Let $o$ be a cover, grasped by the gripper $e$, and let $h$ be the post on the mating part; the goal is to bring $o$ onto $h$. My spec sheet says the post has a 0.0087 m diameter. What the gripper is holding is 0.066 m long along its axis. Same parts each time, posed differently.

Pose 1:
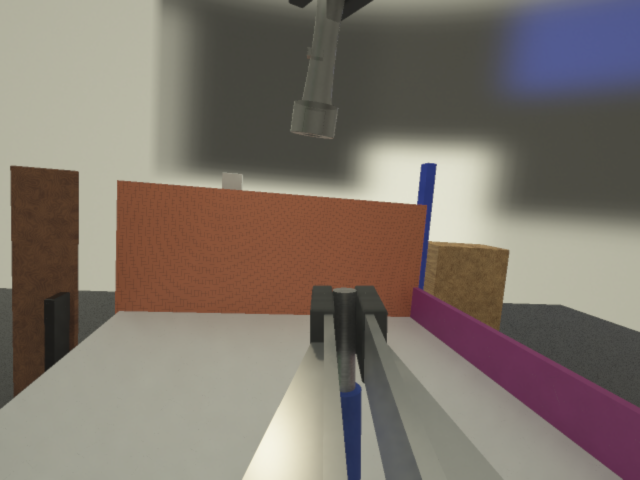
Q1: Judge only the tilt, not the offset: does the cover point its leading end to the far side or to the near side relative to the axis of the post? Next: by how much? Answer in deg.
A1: Far side, 6.7 degrees
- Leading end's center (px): (312, 135)
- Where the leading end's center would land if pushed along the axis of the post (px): (312, 274)

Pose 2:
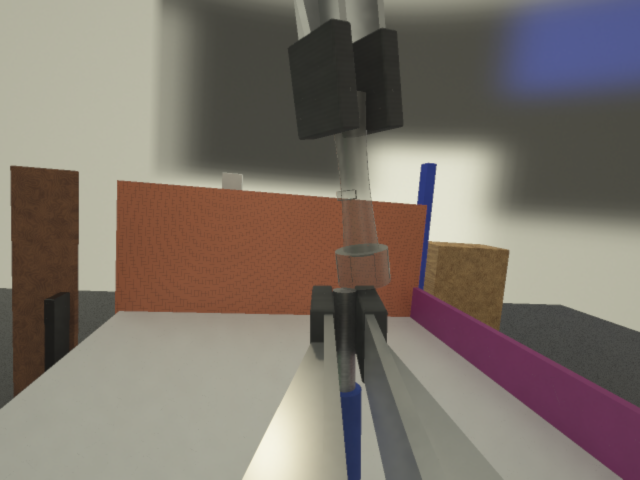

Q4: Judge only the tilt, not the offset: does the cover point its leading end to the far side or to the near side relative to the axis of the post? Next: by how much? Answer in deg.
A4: Far side, 5.6 degrees
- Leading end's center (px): (364, 282)
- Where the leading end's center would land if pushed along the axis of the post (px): (364, 289)

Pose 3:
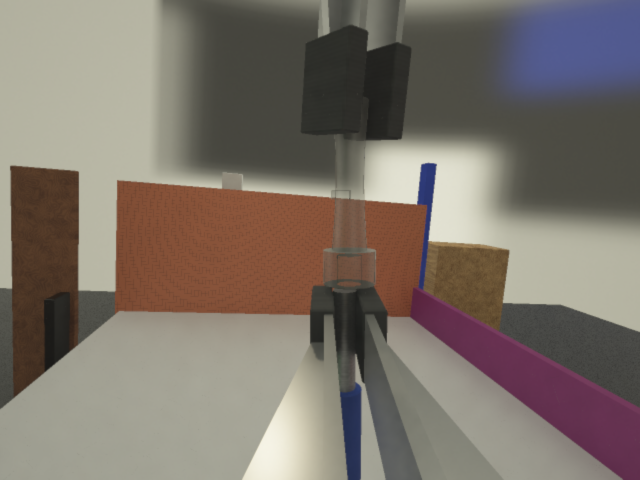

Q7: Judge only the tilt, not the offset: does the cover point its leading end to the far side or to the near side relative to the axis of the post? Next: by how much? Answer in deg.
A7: 0.0 degrees
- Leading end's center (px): (349, 284)
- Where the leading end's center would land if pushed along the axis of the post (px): (349, 289)

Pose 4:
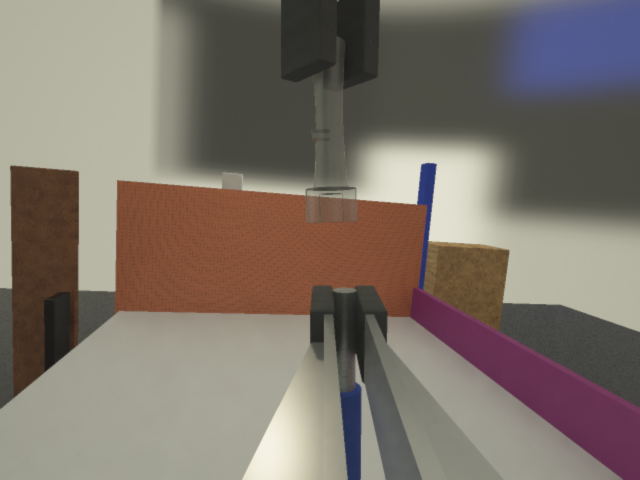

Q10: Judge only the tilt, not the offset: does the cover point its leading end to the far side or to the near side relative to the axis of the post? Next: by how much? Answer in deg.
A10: Near side, 2.1 degrees
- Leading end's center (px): (331, 222)
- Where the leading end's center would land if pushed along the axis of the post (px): (331, 286)

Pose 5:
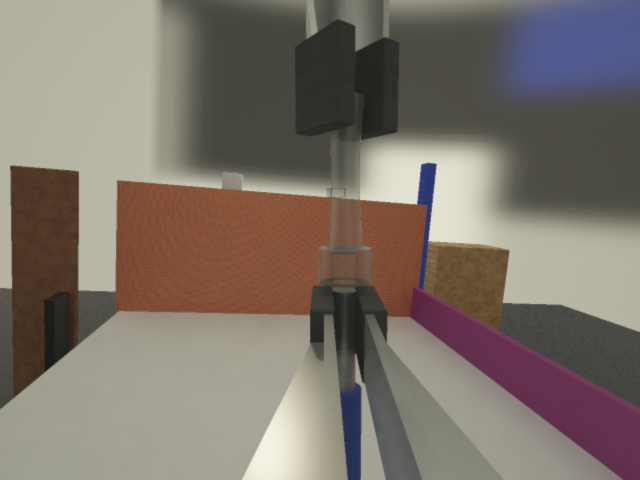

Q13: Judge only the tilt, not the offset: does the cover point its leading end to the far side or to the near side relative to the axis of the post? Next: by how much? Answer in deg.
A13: 0.0 degrees
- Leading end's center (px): (344, 282)
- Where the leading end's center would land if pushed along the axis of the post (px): (344, 290)

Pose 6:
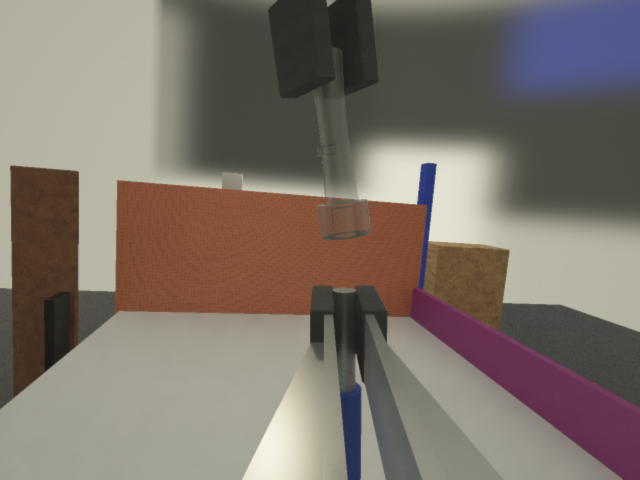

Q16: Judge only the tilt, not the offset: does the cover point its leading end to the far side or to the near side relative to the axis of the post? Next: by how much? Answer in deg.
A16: Far side, 4.4 degrees
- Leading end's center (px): (345, 235)
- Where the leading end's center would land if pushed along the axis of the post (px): (345, 285)

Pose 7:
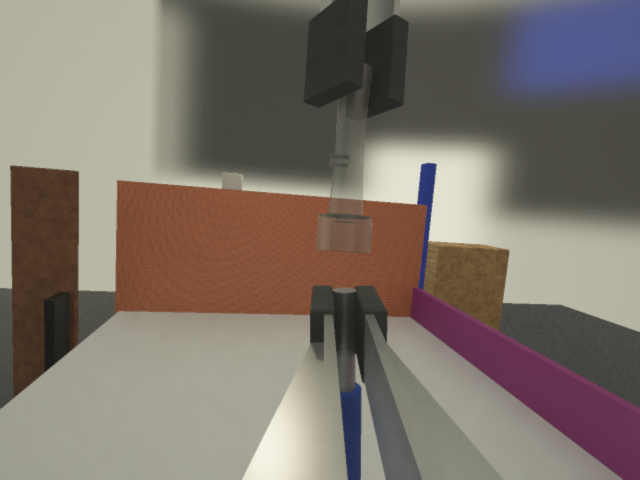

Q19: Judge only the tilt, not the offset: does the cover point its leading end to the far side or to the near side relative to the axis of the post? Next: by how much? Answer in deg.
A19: Near side, 6.6 degrees
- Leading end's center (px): (343, 251)
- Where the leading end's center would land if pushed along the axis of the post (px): (342, 291)

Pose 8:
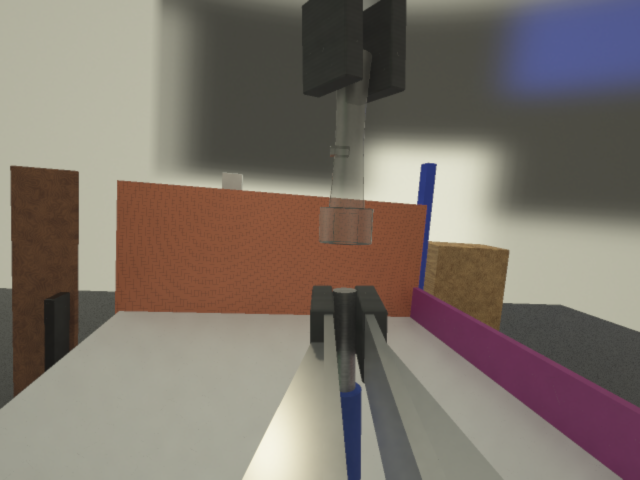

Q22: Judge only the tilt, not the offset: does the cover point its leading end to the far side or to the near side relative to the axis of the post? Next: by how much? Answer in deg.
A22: Near side, 1.7 degrees
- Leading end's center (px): (345, 243)
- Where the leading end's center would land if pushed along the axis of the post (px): (344, 290)
